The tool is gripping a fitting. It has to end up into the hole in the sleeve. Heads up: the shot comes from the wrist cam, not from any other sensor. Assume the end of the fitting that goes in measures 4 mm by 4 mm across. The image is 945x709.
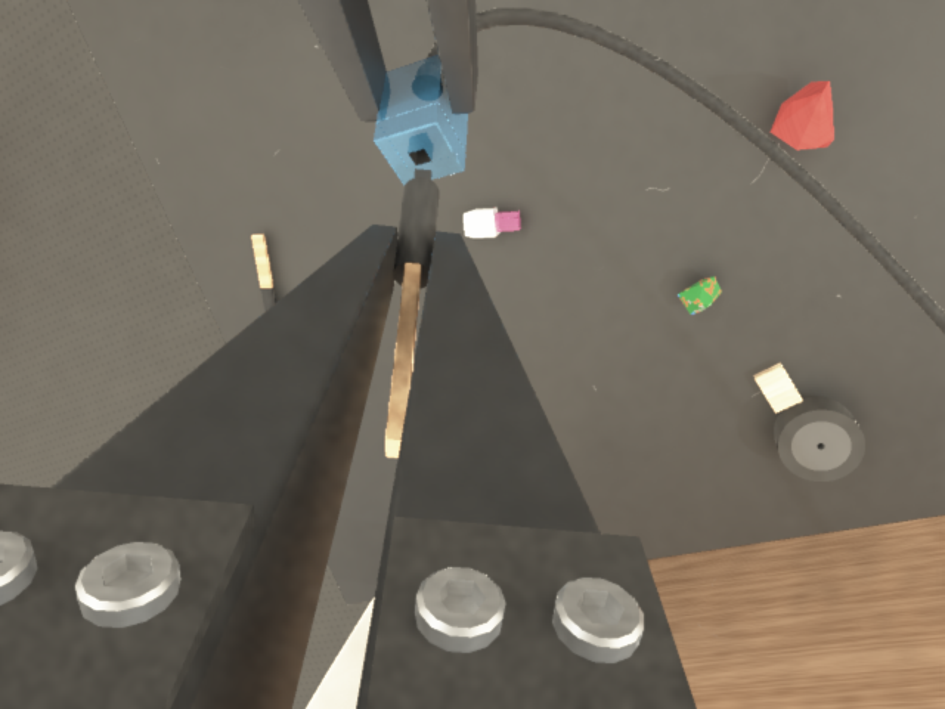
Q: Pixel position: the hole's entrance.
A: (419, 157)
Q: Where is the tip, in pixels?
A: (423, 175)
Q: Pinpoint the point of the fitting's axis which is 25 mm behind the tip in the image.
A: (414, 260)
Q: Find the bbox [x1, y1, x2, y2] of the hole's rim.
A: [407, 148, 432, 165]
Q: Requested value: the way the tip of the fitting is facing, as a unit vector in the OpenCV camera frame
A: [0.04, -0.87, 0.48]
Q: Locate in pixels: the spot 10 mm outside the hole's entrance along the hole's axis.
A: (416, 189)
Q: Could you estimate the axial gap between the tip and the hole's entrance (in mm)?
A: 3.9
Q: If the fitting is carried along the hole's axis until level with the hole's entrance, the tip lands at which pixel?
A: (424, 163)
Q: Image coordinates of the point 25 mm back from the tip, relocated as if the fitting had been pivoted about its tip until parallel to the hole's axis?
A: (414, 260)
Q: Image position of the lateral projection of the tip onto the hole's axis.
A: (418, 169)
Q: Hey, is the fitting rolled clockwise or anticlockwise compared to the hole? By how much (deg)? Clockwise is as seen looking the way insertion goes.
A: Hard to tell from this view: probably between 31° clockwise and 3° clockwise. A closer look or another angle would help.
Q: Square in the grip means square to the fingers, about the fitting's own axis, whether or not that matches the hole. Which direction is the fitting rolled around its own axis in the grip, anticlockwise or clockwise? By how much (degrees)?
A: Unclear from this view: probably between 15° clockwise and 13° anticlockwise. A closer look or another angle would help.
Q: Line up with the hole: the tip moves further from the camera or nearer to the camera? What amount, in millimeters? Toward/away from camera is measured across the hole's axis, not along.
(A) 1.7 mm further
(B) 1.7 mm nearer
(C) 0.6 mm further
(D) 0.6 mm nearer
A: B
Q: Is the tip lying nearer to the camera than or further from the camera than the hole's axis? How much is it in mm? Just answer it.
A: 1.7 mm further
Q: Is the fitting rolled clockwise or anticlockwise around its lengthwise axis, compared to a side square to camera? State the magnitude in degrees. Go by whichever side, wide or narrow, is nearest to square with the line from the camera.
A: Can't tell exactly from this view: probably between 17° clockwise and 11° anticlockwise. A closer look or another angle would help.
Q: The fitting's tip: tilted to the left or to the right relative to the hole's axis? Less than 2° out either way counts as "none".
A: none
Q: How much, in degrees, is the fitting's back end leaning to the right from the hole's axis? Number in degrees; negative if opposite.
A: 0
